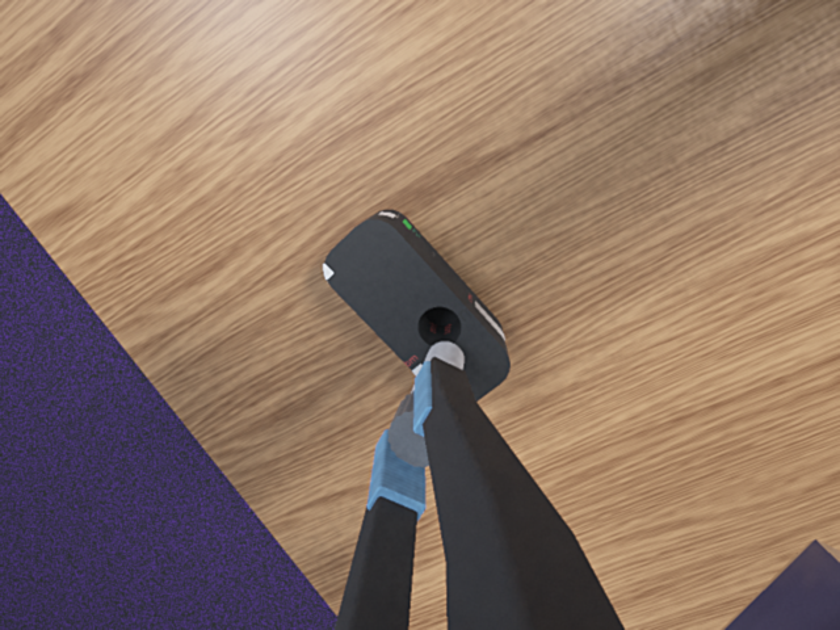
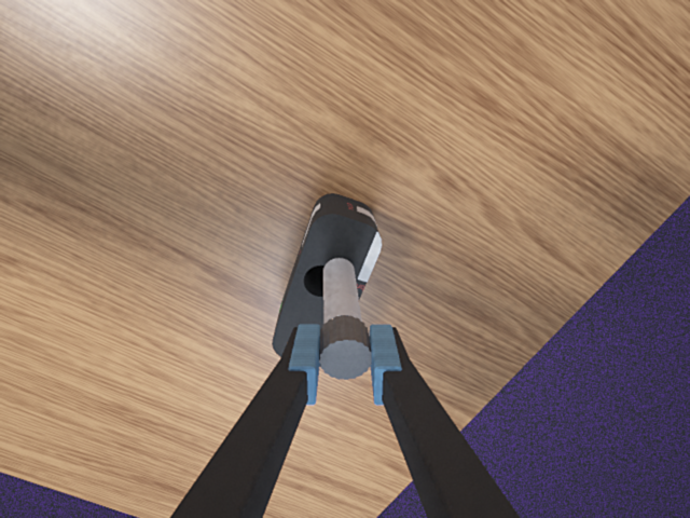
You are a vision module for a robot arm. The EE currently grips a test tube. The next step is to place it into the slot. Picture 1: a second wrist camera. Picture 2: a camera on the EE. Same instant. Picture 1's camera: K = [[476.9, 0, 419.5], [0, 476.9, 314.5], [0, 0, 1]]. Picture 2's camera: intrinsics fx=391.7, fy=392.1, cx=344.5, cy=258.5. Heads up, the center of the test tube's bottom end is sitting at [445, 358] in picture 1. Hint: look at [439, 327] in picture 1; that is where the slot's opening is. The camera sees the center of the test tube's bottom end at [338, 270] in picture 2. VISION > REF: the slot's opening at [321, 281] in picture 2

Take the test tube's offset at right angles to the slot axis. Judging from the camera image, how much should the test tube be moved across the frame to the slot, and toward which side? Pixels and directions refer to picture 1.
4.2 mm toward the left
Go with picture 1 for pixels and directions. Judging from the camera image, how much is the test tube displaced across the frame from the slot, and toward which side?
4.2 mm toward the right
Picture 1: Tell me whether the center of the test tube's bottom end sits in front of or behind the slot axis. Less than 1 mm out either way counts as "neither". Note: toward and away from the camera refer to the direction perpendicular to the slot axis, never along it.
behind
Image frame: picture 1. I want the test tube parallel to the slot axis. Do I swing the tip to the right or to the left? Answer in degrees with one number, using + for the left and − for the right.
+5
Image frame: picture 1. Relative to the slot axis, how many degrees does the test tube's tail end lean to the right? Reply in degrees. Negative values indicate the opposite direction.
-5
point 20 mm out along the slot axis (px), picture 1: [437, 344]
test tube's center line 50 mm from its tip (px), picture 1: [427, 414]
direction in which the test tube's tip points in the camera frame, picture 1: [0.17, -0.29, 0.94]
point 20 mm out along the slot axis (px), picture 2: [320, 299]
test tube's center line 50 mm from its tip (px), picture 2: [343, 332]
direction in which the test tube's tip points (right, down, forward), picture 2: [-0.05, -0.48, 0.87]
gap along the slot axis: 5.0 mm
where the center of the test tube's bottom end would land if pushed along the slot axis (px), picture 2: [338, 266]
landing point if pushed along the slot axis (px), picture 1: [446, 353]
